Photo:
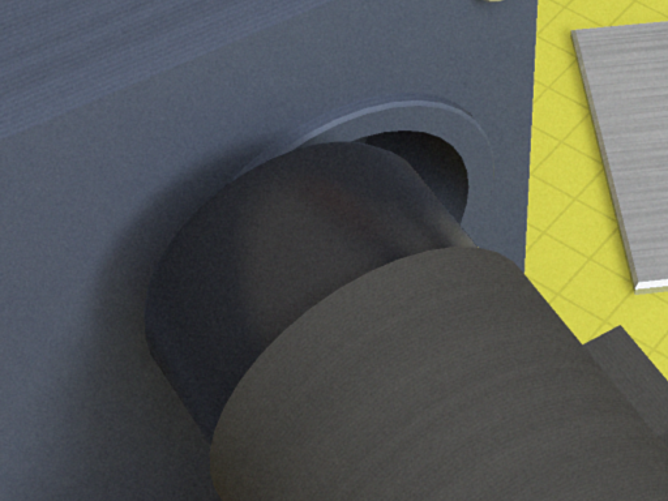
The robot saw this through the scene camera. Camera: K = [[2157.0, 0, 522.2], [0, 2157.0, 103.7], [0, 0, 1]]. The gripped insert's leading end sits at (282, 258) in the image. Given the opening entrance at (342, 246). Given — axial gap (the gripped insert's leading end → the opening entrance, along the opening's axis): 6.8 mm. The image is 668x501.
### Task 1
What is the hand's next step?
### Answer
Move the gripped insert 5.7 mm right and 14.7 mm away from the camera. Then guide it straight in.
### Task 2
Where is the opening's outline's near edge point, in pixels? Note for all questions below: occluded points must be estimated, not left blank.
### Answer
(290, 175)
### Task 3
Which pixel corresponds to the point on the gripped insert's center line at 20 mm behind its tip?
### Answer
(385, 399)
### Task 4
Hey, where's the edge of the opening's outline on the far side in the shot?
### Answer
(389, 310)
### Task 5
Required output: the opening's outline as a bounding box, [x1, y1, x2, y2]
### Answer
[209, 131, 467, 356]
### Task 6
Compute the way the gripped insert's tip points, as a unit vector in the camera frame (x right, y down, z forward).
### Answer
[-0.55, -0.62, 0.56]
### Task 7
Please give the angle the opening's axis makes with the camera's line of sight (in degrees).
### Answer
56
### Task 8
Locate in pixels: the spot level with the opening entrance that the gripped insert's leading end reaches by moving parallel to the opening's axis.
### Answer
(249, 214)
